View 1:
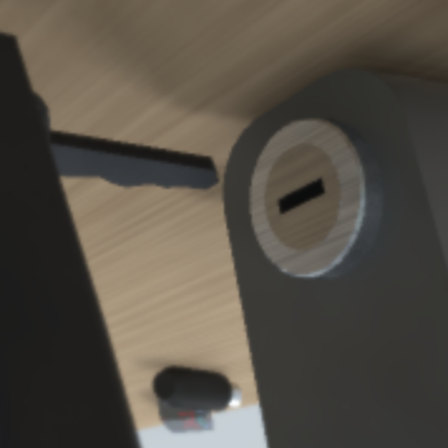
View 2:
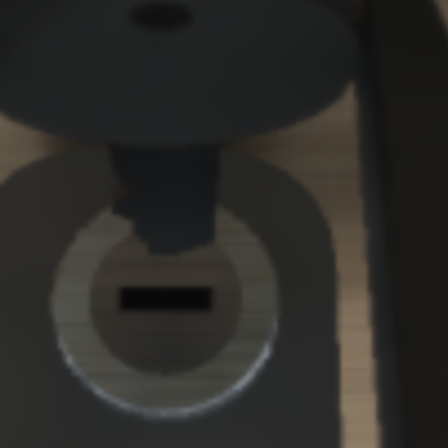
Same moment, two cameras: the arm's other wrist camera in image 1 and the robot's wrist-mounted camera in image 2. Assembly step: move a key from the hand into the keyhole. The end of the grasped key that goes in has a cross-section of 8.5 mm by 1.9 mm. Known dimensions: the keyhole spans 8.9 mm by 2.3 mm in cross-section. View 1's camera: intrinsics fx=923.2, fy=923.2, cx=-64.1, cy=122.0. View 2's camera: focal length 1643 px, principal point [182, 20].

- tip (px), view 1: [211, 179]
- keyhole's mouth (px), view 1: [300, 196]
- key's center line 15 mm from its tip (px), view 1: [112, 163]
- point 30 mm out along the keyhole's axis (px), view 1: [107, 177]
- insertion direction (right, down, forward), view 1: [0.94, 0.11, 0.33]
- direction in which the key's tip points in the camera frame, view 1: [0.93, 0.15, 0.34]
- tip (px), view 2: [164, 244]
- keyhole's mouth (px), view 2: [165, 299]
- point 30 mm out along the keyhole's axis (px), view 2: [154, 198]
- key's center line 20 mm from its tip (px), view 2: [163, 157]
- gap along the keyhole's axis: 14 mm
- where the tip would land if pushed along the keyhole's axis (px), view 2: [168, 288]
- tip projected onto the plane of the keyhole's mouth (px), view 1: [300, 188]

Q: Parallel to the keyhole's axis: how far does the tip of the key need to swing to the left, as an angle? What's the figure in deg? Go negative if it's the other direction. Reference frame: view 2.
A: -2

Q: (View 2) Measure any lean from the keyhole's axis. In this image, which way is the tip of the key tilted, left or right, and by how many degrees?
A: Left, 2 degrees

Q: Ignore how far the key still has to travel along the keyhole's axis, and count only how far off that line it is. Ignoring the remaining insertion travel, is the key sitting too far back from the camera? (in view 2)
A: Yes.

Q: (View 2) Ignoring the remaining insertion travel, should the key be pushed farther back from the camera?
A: No.

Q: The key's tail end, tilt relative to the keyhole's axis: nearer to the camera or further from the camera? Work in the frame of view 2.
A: further

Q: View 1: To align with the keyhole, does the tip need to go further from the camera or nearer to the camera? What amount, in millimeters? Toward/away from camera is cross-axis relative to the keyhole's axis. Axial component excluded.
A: 0 mm

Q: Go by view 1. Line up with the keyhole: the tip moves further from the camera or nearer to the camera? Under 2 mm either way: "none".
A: none

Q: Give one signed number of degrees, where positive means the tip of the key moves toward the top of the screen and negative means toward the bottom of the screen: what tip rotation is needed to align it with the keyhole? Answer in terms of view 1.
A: 3
